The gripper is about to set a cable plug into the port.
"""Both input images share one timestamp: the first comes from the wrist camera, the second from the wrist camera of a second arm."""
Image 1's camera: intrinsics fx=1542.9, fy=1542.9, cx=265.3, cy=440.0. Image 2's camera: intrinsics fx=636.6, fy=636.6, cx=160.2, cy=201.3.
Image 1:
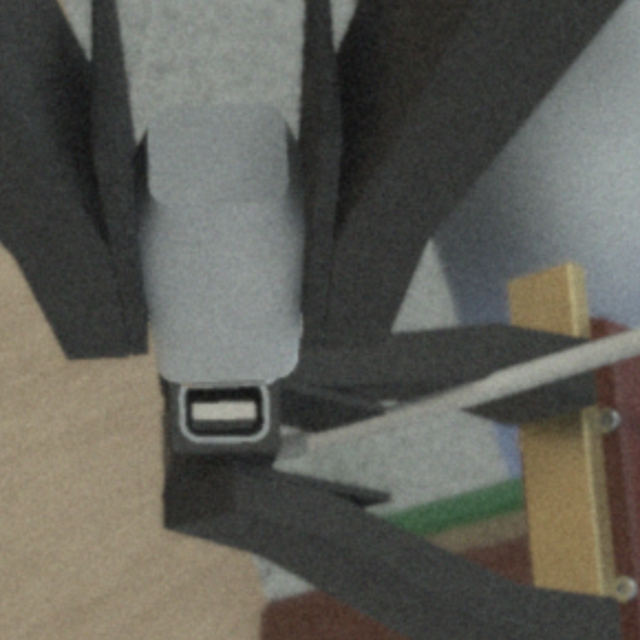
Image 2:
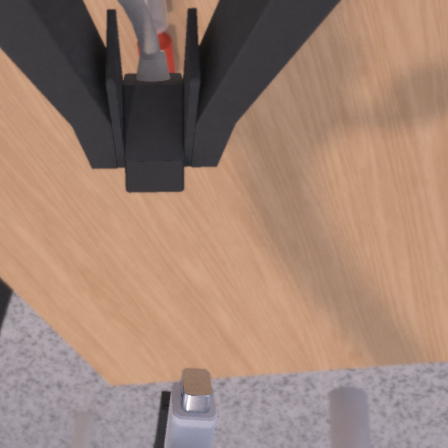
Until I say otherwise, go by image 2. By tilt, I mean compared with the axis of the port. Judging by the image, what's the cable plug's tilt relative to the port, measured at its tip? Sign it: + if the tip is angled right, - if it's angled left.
6°

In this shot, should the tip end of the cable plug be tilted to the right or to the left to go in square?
It should be tilted to the left.

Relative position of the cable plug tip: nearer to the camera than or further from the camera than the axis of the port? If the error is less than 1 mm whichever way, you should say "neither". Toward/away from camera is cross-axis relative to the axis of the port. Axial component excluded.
further

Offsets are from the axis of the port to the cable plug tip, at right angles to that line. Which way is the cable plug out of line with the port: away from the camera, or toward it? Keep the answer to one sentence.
It is out of line away from the camera.

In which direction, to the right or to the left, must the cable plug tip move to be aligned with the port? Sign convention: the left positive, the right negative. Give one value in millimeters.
10.4

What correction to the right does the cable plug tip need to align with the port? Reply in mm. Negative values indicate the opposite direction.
-10.4

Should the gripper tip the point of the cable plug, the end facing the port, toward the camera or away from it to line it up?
Away from it
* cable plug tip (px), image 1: (226, 353)
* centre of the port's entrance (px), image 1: (224, 409)
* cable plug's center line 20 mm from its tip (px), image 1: (222, 268)
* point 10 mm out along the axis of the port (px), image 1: (229, 390)
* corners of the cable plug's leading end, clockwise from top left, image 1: (173, 322), (276, 318), (280, 385), (175, 390)
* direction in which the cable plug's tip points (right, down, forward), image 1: [-0.01, 0.35, 0.93]
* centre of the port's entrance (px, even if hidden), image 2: (154, 181)
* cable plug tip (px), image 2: (197, 381)
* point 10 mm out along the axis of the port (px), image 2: (155, 221)
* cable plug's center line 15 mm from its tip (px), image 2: (190, 422)
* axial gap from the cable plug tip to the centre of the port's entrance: 59.1 mm
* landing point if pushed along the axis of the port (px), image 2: (198, 174)
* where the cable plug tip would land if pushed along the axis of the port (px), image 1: (195, 480)
